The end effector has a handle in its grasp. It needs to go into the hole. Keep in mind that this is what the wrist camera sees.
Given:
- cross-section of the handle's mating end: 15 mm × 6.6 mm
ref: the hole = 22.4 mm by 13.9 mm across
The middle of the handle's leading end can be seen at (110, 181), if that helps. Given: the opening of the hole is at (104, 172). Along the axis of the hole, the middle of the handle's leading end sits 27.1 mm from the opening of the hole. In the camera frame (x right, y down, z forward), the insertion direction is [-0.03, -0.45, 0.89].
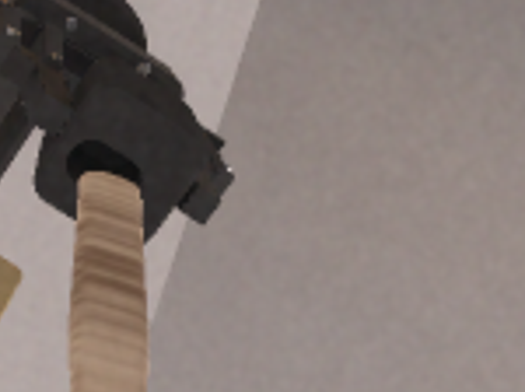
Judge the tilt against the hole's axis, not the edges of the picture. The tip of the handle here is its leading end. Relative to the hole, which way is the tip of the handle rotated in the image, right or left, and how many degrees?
Right, 2 degrees

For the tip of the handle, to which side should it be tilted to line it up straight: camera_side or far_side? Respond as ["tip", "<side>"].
["tip", "far_side"]

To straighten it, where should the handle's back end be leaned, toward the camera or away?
It should be leaned toward the camera.

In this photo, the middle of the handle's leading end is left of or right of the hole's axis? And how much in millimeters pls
1.3 mm right

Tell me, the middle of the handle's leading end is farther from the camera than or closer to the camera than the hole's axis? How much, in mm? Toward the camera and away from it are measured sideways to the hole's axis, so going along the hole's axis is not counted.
6.4 mm closer

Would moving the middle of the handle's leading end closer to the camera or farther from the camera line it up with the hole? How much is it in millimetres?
6.4 mm farther

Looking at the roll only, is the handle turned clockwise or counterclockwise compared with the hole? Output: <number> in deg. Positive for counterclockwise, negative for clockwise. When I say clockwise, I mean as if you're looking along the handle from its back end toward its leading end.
14

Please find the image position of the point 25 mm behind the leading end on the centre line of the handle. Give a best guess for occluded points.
(109, 233)

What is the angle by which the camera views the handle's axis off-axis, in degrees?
26

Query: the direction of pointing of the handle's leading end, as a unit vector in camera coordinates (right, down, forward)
[0.00, -0.56, 0.83]

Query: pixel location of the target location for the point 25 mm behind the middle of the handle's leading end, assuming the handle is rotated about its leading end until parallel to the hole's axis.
(112, 219)

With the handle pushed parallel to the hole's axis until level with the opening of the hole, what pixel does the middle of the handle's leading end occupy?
(108, 150)

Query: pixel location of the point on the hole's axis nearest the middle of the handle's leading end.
(105, 207)
